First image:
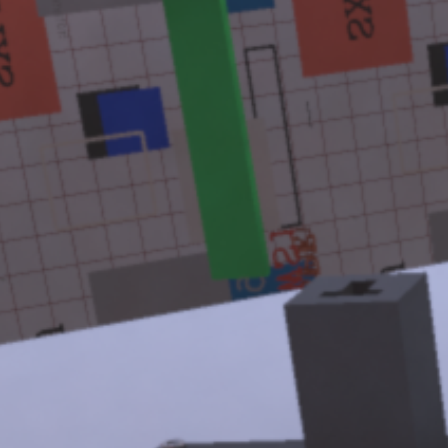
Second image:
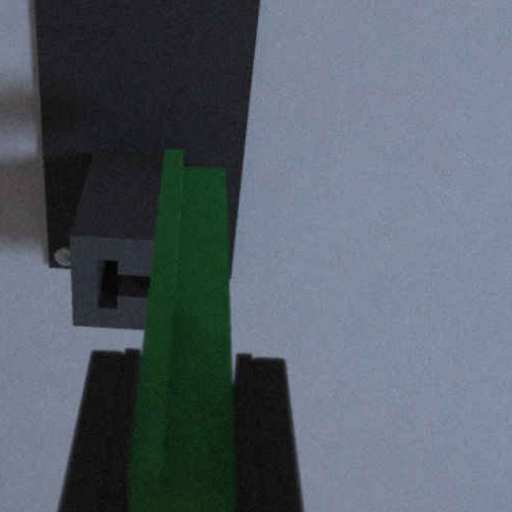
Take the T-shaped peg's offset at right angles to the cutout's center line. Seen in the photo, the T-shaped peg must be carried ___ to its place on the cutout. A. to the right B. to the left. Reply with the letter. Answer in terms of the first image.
A

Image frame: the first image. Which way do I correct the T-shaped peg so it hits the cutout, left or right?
right

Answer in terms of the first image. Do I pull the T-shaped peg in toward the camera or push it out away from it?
Pull it in toward the camera, 24.5 mm.

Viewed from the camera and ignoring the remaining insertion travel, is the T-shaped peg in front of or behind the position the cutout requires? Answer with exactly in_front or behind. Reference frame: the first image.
behind

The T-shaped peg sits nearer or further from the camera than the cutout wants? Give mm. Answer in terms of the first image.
Further, 24.5 mm.
